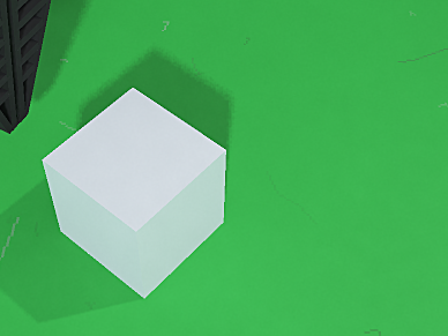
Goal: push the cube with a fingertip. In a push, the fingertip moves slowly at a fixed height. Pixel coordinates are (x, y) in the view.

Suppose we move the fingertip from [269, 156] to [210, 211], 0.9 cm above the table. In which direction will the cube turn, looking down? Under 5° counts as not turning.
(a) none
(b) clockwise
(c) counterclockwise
b
